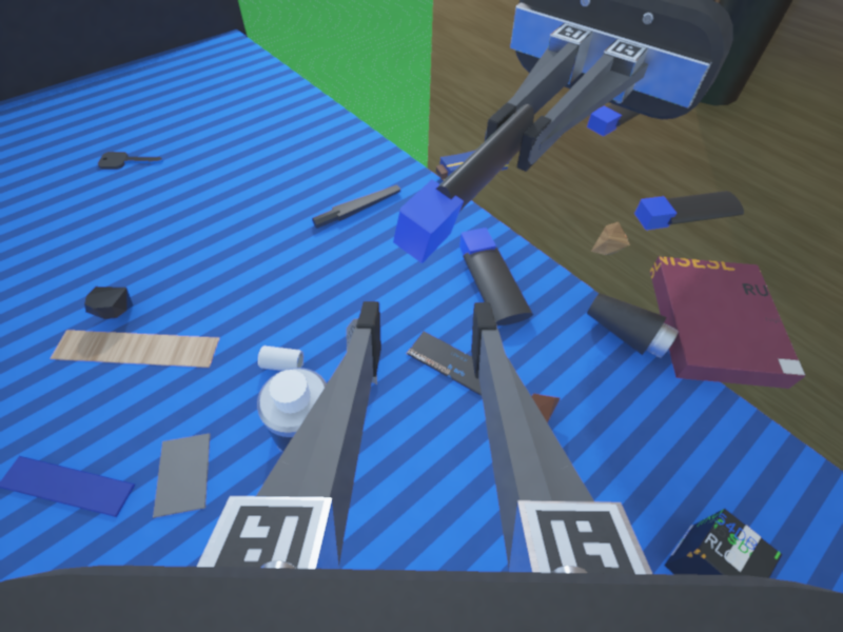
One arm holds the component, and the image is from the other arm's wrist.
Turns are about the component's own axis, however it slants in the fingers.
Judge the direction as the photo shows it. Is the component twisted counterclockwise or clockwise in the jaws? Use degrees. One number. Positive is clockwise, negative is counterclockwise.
12.9
